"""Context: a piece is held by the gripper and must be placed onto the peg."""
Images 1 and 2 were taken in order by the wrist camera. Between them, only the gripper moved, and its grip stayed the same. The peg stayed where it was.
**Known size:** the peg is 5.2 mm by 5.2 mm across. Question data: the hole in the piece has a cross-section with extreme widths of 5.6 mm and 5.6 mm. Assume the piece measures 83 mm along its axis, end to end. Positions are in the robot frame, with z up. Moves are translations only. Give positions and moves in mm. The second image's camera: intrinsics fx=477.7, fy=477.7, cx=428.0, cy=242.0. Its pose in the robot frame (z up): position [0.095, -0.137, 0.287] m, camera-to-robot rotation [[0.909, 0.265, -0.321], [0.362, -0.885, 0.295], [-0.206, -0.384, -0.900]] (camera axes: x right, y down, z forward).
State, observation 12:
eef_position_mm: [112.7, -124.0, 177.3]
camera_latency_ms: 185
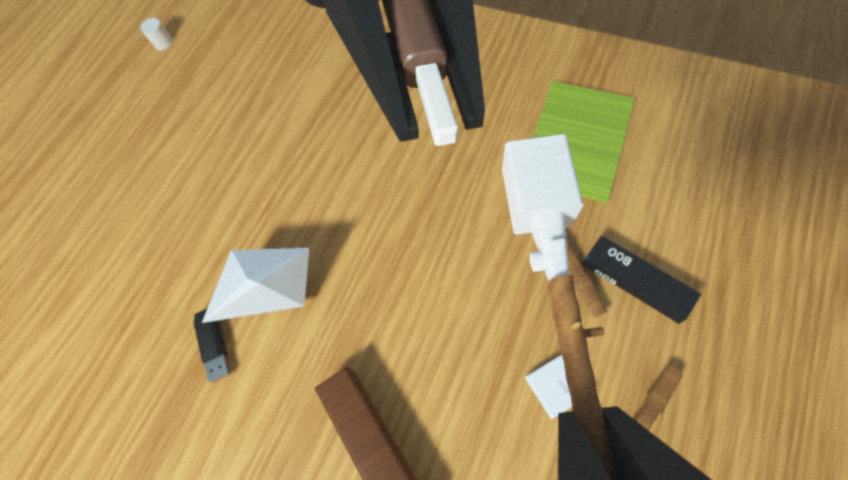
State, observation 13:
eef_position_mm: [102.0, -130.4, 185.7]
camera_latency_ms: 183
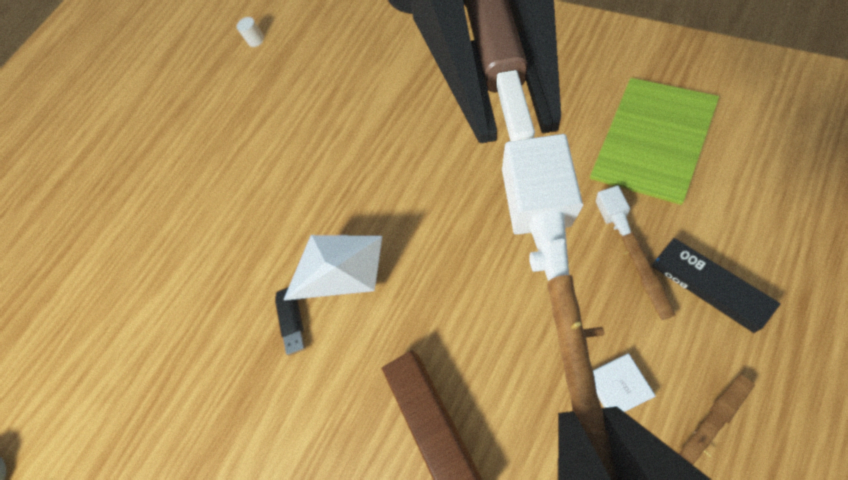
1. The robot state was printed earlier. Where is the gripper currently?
[102.0, -130.4, 185.7]
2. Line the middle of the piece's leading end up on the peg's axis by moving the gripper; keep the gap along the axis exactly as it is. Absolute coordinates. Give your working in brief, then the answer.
Now at [102.0, -130.4, 185.7]
Move by [-0.5, -0.6, -3.1]
x: 102.0 - 0.5 = 101.5
y: -130.4 - 0.6 = -131.0
z: 185.7 - 3.1 = 182.6
Final answer: [101.5, -131.0, 182.6]
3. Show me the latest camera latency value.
183 ms
